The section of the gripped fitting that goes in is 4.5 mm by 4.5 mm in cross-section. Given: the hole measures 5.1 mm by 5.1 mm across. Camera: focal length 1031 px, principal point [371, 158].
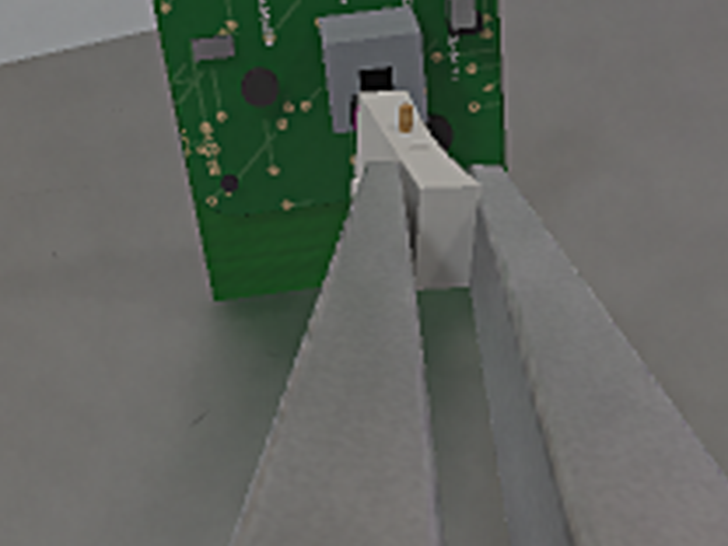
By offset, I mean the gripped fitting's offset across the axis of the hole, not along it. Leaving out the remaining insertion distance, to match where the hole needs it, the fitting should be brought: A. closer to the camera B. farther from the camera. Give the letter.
A
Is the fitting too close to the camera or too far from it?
Too far
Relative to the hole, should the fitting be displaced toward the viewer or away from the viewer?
Toward the viewer
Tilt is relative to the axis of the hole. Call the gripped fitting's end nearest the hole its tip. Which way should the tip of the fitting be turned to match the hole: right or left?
Right
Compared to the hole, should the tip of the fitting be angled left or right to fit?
Right.
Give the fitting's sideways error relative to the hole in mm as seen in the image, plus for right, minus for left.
-2.7 mm
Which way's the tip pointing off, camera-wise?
Away from the camera.
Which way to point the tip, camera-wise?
Toward the camera.
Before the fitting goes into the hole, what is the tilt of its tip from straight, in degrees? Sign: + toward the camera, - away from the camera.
-3°
